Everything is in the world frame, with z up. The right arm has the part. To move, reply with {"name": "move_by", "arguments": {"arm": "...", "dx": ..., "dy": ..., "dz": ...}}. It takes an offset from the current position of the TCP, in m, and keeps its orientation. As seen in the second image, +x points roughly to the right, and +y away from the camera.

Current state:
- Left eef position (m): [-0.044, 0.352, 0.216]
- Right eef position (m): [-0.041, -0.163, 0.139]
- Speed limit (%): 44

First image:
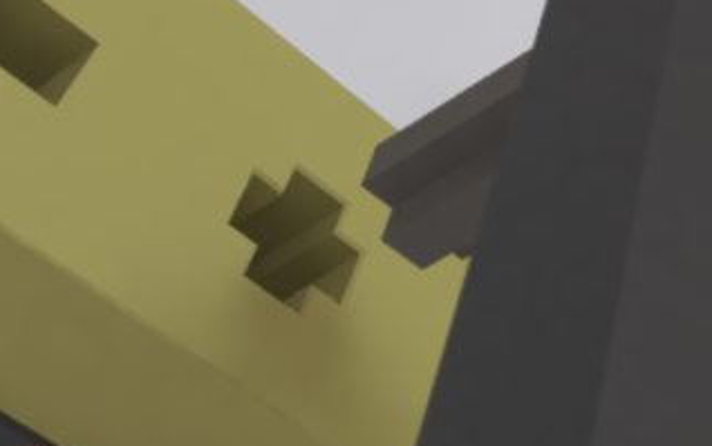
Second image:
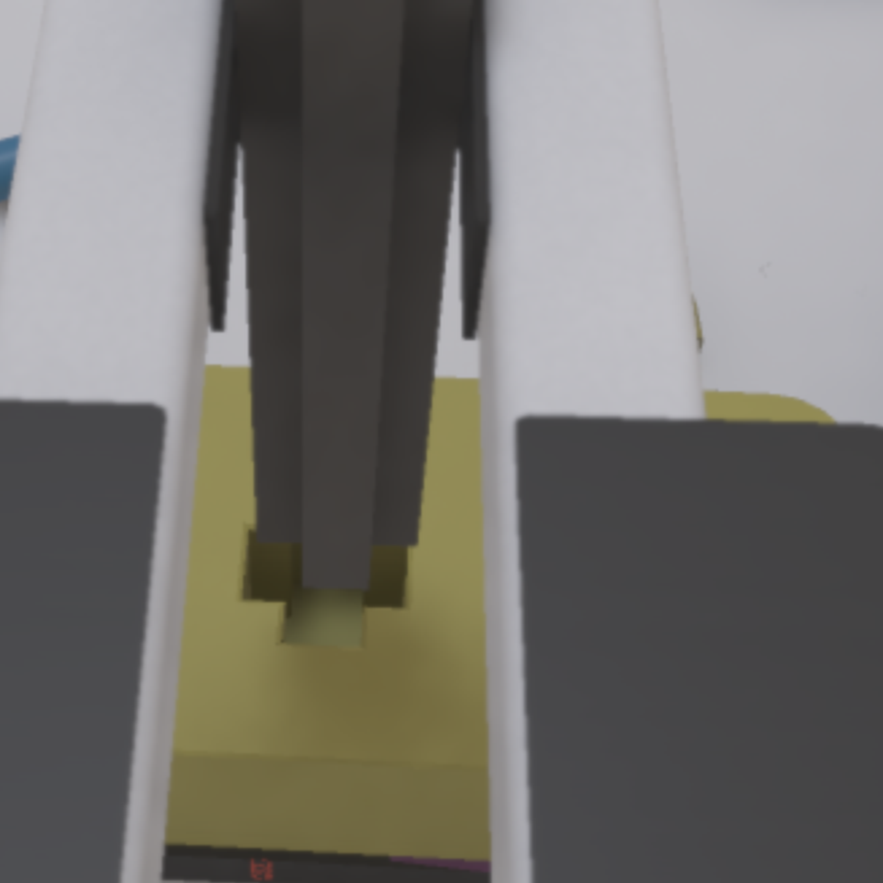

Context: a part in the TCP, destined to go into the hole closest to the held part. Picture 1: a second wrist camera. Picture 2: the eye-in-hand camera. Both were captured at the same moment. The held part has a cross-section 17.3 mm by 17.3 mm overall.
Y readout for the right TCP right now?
-0.163
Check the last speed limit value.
44%
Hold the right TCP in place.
{"name": "move_by", "arguments": {"arm": "right", "dx": 0.000, "dy": 0.000, "dz": 0.000}}
